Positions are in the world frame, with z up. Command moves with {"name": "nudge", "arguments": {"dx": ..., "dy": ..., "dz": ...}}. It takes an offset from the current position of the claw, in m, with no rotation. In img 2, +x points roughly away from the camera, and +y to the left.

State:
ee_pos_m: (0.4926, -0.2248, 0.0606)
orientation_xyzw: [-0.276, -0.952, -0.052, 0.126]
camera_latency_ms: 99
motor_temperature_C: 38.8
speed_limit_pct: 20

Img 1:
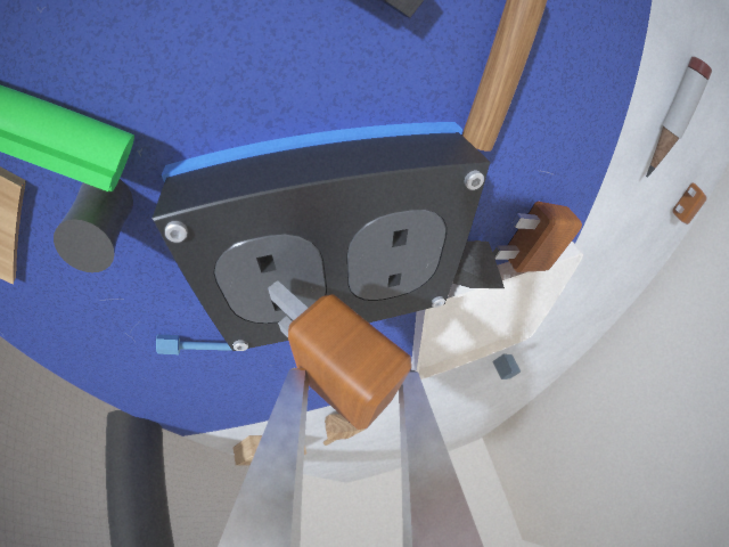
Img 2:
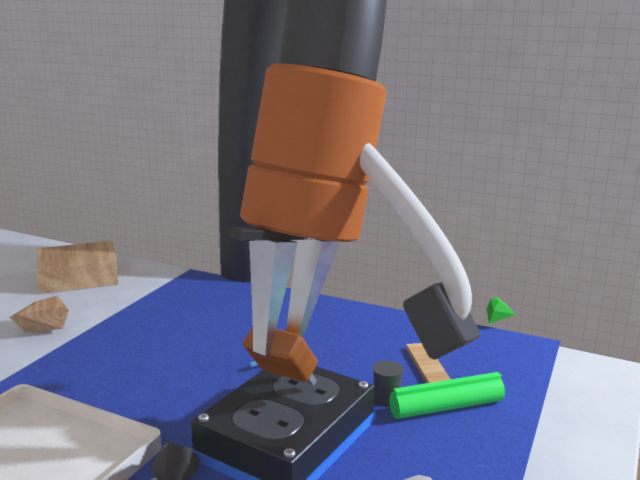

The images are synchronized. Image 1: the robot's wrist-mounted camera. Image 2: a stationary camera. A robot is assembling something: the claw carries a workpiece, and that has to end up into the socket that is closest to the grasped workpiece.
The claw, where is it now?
(0.4926, -0.2248, 0.0606)

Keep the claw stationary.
{"name": "nudge", "arguments": {"dx": 0.0000, "dy": 0.0000, "dz": 0.0000}}

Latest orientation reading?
[-0.276, -0.952, -0.052, 0.126]
